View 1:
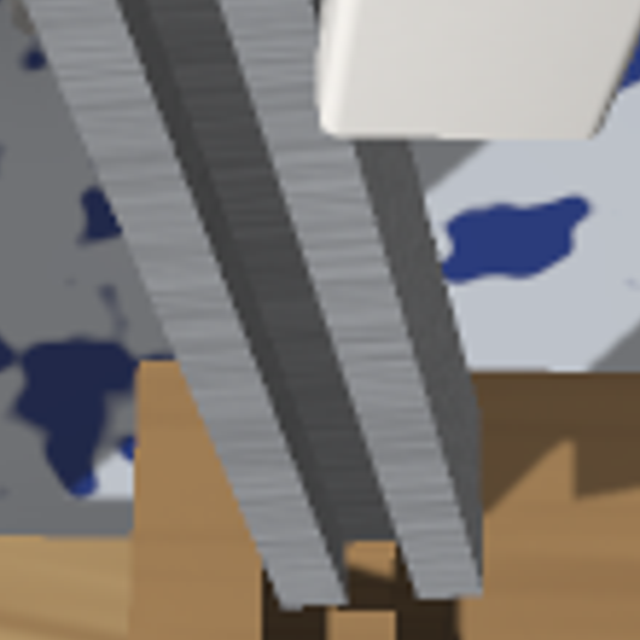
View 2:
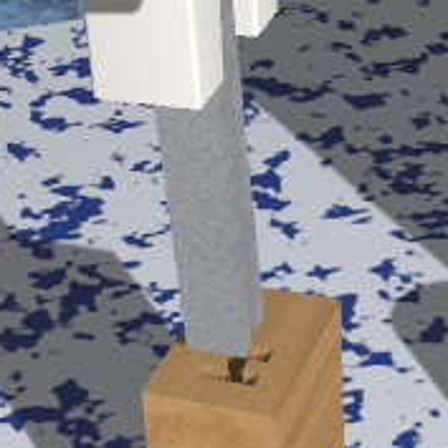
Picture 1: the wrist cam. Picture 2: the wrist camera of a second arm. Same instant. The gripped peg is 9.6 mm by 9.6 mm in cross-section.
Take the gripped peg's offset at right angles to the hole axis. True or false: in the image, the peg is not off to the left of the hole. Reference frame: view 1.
True
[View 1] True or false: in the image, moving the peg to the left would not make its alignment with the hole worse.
True
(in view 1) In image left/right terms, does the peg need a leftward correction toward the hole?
Yes
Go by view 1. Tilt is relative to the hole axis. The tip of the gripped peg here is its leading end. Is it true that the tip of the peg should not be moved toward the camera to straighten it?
No
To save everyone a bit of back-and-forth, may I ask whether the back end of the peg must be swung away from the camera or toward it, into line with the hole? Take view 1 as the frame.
Away
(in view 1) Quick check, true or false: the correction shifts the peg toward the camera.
True
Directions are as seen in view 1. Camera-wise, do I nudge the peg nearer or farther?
nearer
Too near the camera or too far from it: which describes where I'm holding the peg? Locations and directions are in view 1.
Too far from it.
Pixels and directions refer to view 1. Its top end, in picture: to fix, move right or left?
right
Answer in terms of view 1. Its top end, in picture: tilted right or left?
left
